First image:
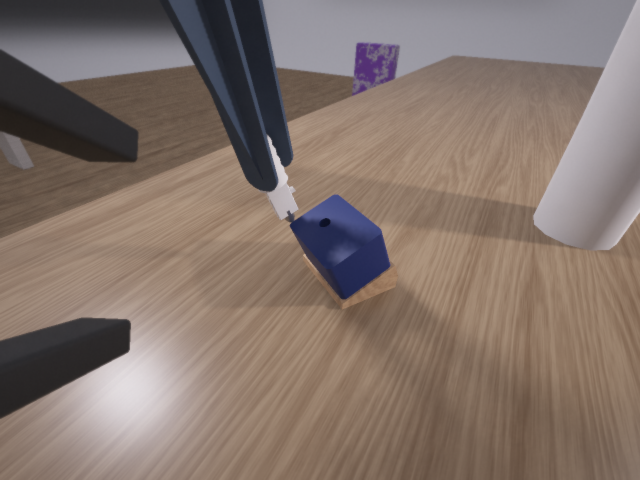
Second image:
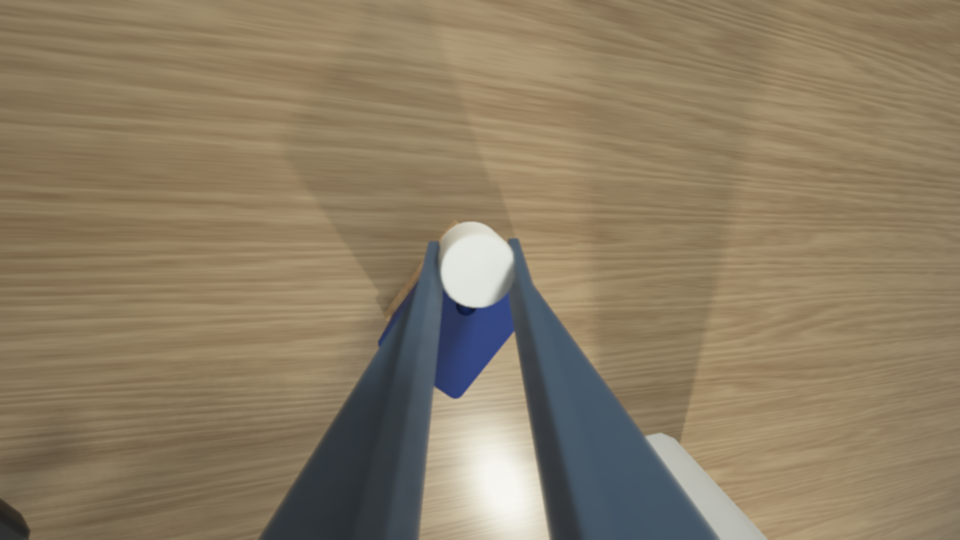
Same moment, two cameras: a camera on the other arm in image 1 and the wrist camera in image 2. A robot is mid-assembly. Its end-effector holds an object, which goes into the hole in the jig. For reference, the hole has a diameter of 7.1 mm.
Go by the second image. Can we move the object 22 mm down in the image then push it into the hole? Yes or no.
No. Tilt the object's tail end 4 degrees left, pivoting on its leading end. Then make that move, and push it straight in.
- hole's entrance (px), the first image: (324, 222)
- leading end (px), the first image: (291, 220)
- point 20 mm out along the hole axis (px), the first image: (313, 196)
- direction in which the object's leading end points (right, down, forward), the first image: [0.30, 0.70, 0.65]
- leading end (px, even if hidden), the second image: (464, 241)
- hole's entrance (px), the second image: (466, 306)
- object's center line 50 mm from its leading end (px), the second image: (477, 269)
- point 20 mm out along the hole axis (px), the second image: (465, 324)
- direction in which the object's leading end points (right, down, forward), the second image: [-0.09, -0.18, 0.98]
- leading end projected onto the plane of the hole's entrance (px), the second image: (465, 241)
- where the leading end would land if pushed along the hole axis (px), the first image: (291, 220)
